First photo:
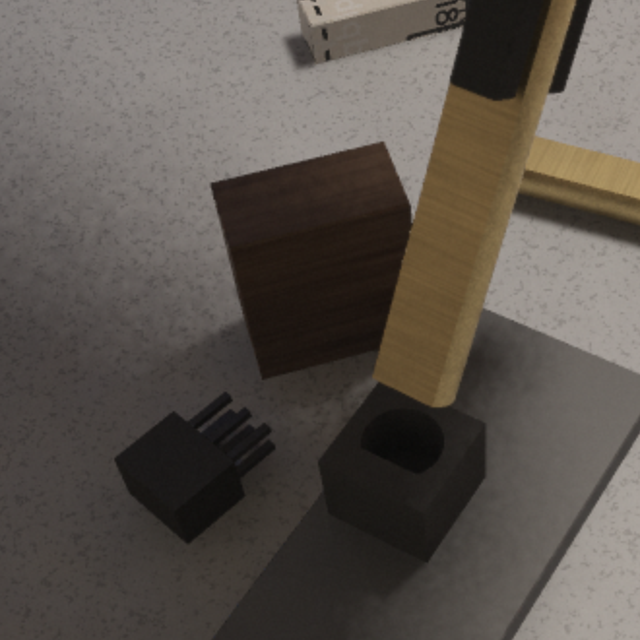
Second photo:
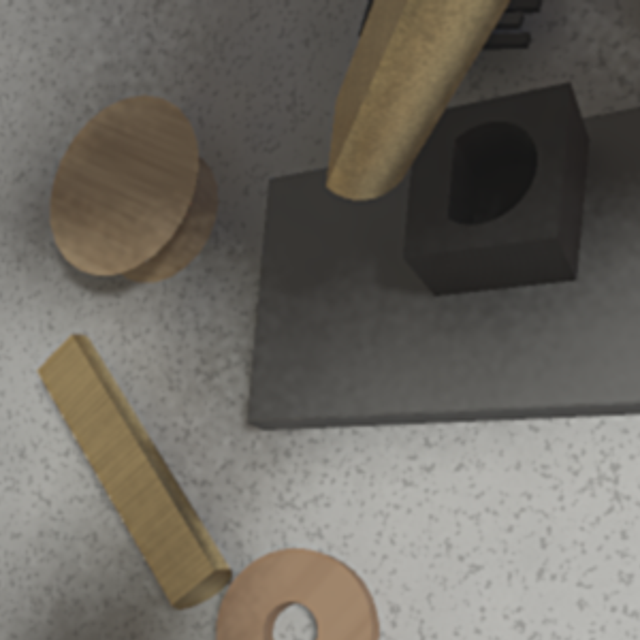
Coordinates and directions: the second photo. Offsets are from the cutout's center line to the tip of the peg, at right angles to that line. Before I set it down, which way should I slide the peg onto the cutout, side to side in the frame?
Right
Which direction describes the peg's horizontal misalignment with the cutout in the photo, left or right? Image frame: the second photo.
Left
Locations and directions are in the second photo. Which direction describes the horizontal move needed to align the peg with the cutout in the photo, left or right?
Right
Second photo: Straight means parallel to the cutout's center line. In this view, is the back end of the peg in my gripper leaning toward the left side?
No
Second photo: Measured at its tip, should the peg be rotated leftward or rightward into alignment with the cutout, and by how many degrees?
Rightward, 32.3°
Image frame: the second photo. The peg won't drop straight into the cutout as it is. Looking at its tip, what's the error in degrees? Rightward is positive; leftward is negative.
-32.3°
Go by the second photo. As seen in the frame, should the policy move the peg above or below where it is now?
Above
